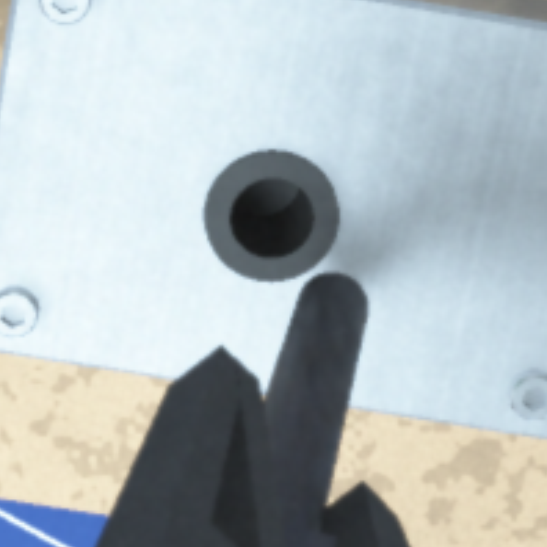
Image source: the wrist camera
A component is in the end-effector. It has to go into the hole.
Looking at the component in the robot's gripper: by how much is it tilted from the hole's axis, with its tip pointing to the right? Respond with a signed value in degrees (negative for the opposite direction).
12
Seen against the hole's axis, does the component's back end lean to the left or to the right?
left
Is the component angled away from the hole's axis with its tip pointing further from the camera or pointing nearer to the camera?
further
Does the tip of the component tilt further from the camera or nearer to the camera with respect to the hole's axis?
further
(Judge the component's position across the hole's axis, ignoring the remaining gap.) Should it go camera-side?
Yes.
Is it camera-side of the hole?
No.
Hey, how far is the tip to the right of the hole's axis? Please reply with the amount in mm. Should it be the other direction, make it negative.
3.5
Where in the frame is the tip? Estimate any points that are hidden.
(333,306)
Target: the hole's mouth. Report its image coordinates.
(271,218)
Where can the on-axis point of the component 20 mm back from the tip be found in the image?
(310,387)
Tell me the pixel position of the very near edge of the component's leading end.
(323,272)
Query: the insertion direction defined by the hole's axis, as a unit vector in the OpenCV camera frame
[0.00, -0.21, 0.98]
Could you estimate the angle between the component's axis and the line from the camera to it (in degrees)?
22
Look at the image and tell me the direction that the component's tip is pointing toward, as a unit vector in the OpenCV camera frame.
[0.23, -0.19, 0.96]
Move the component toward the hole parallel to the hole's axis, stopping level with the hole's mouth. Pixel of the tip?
(322,274)
